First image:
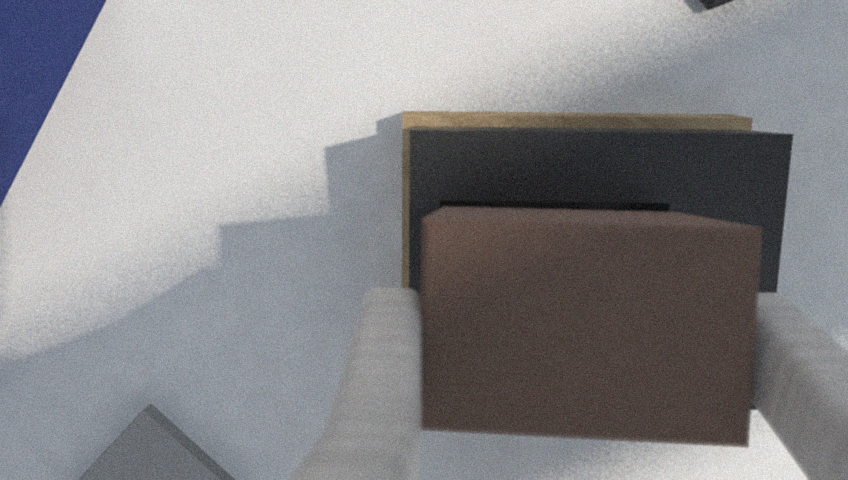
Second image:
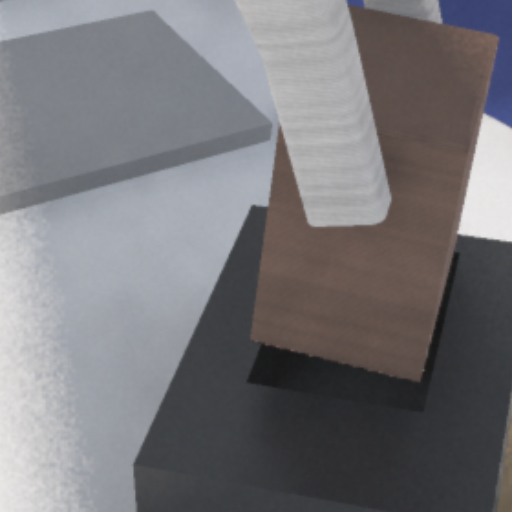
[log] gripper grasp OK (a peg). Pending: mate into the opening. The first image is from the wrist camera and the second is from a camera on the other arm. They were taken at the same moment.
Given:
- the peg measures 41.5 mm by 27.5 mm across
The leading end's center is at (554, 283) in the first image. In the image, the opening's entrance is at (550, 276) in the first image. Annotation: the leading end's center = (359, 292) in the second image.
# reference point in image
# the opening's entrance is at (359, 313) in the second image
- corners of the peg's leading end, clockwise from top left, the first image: (448, 210), (669, 216), (662, 357), (445, 348)
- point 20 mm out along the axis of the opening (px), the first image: (570, 305)
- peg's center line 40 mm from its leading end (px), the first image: (581, 328)
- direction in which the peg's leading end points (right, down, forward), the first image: [0.09, -0.08, 0.99]
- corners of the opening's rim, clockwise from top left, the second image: (305, 230), (460, 252), (423, 412), (246, 382)
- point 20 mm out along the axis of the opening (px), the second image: (363, 219)
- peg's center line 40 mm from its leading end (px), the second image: (395, 84)
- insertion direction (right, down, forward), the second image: [0.00, 0.85, 0.53]
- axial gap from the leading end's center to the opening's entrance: 4.6 mm
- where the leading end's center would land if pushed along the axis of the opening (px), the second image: (358, 313)
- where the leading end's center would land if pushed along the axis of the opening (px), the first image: (550, 277)
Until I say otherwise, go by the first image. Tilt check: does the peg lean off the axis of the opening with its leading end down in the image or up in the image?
down
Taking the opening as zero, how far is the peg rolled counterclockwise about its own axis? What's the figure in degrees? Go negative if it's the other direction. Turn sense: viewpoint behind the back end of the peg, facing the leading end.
0
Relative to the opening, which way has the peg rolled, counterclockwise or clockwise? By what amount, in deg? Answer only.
0 deg
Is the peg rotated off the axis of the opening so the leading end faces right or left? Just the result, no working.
right
